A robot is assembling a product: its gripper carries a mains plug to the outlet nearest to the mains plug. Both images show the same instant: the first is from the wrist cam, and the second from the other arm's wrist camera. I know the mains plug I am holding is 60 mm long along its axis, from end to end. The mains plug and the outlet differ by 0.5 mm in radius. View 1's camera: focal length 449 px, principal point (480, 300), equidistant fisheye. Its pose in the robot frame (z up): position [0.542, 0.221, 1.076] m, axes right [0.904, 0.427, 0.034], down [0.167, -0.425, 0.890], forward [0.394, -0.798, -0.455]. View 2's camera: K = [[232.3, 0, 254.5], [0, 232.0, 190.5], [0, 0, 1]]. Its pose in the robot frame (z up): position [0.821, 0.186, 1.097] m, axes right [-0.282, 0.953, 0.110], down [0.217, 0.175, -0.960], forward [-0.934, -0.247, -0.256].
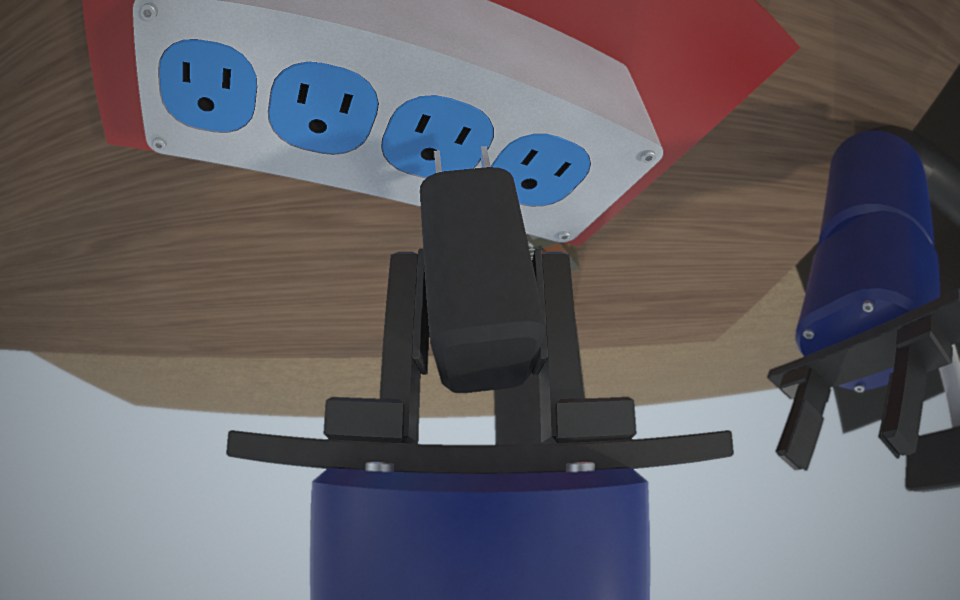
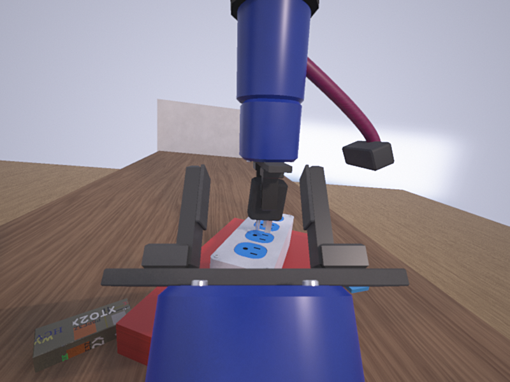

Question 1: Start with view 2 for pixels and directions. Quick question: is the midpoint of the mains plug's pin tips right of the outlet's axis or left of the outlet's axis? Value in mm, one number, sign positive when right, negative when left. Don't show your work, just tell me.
1.7

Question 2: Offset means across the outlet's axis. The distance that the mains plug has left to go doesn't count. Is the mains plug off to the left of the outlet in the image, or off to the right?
It's off to the right.

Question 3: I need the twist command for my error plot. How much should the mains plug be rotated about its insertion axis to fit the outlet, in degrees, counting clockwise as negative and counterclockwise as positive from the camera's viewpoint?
-25°

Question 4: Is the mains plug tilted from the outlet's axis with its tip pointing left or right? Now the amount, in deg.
Left, 2°

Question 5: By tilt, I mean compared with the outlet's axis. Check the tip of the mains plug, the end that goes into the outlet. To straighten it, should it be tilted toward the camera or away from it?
Toward the camera

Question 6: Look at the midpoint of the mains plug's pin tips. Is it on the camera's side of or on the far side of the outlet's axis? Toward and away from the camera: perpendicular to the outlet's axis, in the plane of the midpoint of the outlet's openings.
Camera's side

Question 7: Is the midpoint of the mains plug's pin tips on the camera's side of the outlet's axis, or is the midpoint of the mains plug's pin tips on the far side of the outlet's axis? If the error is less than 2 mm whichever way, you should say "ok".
Camera's side
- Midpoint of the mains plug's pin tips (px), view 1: (461, 168)
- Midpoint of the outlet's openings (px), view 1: (436, 141)
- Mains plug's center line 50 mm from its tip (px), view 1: (483, 330)
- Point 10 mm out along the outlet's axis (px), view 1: (435, 164)
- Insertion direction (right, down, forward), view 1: [-0.03, -0.89, 0.46]
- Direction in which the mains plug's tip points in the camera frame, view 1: [-0.12, -0.88, 0.46]
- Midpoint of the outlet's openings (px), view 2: (259, 236)
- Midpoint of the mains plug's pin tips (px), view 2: (262, 229)
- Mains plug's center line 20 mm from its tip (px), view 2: (264, 214)
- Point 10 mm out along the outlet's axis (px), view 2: (260, 228)
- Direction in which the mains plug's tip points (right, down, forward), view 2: [-0.13, 0.93, 0.34]
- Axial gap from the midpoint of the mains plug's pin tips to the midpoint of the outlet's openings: 11.9 mm
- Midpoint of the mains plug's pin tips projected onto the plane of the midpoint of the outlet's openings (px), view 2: (260, 239)
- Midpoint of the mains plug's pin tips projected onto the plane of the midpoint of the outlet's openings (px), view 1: (461, 140)

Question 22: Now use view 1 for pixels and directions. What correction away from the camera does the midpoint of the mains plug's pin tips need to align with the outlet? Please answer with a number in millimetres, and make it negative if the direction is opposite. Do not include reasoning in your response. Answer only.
0.5
